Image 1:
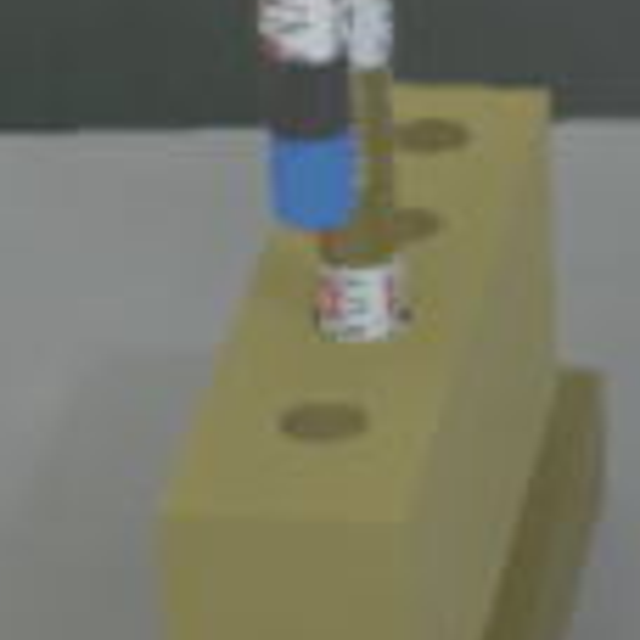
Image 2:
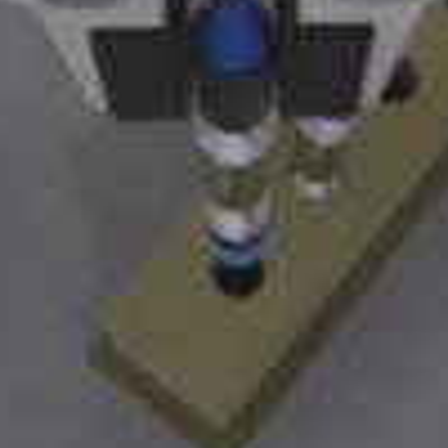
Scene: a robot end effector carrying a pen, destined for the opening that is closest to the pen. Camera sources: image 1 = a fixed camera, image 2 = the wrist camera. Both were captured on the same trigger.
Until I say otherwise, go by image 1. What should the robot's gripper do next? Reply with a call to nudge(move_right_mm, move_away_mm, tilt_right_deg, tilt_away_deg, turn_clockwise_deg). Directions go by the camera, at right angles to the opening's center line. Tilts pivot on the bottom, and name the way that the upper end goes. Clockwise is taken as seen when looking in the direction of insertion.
nudge(0.0, 0.0, 0, 0, 0)
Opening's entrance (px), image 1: (324, 417)
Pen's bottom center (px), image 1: (314, 216)
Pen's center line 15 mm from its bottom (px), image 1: (307, 77)
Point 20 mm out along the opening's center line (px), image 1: (315, 236)
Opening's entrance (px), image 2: (238, 270)
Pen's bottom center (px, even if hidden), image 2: (237, 240)
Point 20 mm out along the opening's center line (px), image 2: (237, 243)
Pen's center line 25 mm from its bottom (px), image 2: (236, 197)
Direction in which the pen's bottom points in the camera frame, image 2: [-0.01, 0.31, 0.95]
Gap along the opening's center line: 22.2 mm
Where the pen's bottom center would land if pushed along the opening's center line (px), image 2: (238, 270)
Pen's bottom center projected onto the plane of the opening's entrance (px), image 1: (324, 417)
